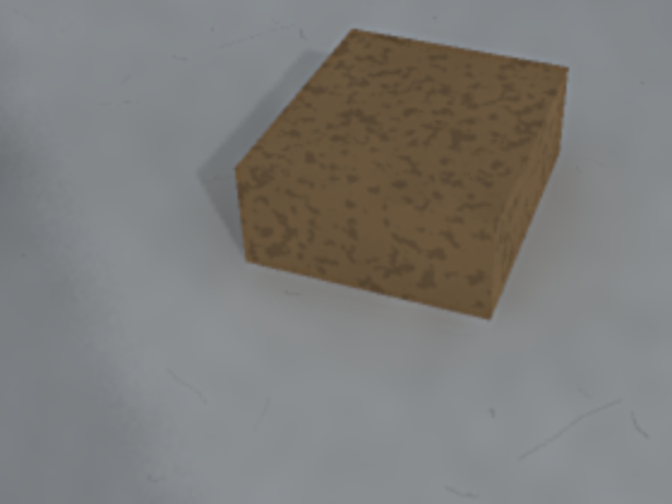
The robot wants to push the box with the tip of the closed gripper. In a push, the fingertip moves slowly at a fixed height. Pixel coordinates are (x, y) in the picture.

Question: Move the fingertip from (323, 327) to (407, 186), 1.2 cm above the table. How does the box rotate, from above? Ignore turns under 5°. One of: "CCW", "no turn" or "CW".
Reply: no turn
